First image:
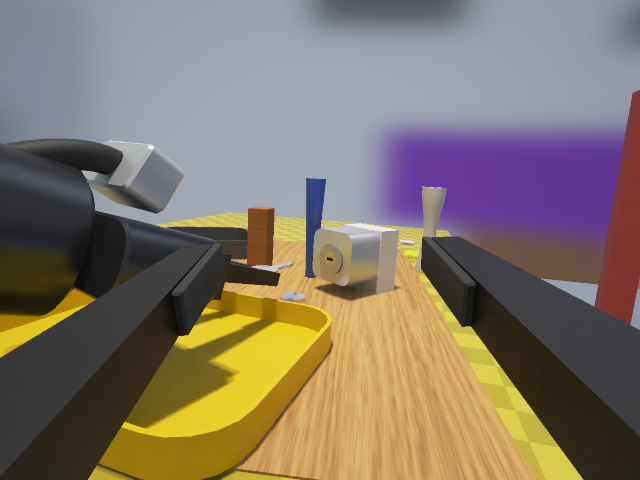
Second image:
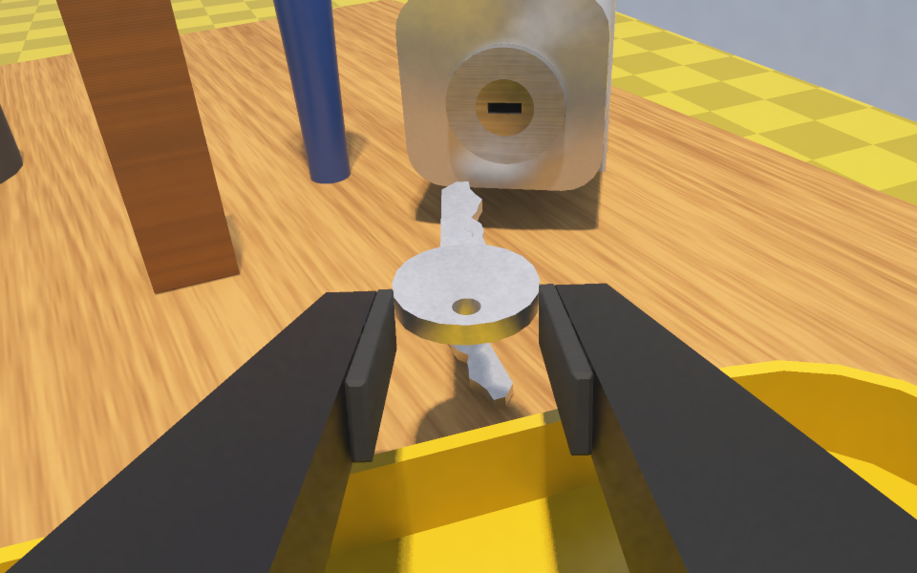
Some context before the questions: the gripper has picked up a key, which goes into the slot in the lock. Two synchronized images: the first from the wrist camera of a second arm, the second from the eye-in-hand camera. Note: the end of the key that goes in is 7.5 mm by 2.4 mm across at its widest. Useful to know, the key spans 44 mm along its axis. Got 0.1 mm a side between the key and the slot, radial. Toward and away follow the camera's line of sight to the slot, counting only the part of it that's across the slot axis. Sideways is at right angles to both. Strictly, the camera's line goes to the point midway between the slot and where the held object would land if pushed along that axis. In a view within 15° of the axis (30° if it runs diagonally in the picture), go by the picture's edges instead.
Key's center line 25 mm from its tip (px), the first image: [271, 269]
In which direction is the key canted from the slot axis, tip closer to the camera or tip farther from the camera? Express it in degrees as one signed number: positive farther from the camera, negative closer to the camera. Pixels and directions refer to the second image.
+4
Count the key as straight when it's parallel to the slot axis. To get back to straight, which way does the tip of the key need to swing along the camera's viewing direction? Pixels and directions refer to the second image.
Toward the camera
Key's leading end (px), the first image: [292, 264]
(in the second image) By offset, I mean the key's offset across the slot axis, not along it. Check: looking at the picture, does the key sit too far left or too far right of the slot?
Too far left
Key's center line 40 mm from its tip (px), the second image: [466, 315]
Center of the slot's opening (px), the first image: [329, 259]
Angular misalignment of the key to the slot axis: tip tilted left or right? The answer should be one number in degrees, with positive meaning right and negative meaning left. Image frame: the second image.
-11
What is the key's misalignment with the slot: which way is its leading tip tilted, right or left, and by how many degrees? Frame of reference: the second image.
Left, 11 degrees
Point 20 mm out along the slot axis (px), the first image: [313, 261]
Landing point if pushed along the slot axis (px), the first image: [328, 258]
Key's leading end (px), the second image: [462, 187]
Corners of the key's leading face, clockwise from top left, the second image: [456, 181], [468, 181], [468, 193], [456, 193]
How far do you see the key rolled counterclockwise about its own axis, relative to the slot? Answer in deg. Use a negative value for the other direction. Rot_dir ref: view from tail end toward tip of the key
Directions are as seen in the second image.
-1
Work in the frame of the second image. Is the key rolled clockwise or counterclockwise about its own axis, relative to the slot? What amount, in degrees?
Clockwise, 1°
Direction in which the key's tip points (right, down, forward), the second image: [-0.01, -0.55, 0.83]
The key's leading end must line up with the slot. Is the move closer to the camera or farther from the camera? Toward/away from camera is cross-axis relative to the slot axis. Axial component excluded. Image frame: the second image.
Closer
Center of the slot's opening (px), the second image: [504, 108]
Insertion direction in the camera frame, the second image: [0.19, -0.55, 0.82]
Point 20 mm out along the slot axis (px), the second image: [490, 142]
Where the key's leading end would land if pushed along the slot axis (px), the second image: [496, 108]
